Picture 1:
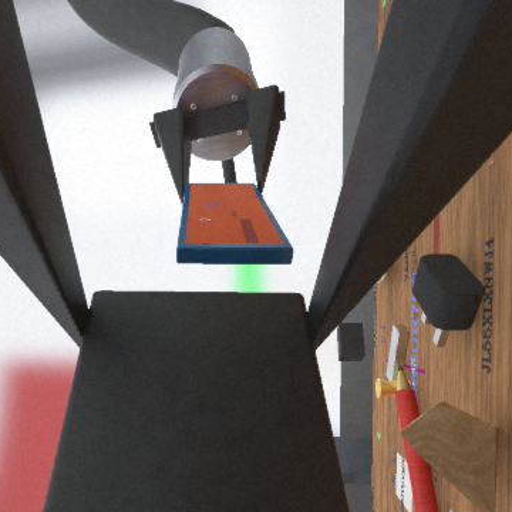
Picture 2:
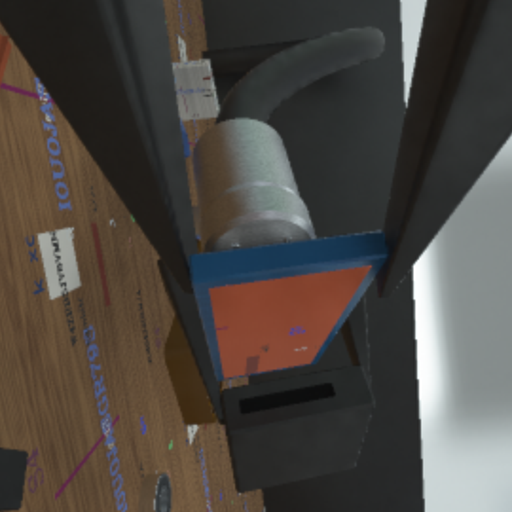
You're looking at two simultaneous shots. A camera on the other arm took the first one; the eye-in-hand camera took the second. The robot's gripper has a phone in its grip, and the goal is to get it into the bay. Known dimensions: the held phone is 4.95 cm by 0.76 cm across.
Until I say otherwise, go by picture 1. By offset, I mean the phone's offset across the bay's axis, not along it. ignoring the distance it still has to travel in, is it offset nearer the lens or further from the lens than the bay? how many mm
nearer the lens, 5.7 mm
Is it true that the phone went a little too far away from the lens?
No
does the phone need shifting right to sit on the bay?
no
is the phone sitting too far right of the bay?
yes
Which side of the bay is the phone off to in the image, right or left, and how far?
Right, 10.3 mm
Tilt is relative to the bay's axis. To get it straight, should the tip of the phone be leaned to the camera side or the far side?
Lean it 20° to the far side.
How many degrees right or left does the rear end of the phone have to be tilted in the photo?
2° right.
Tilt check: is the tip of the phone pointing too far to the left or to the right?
right
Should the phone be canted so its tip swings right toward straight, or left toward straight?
Left
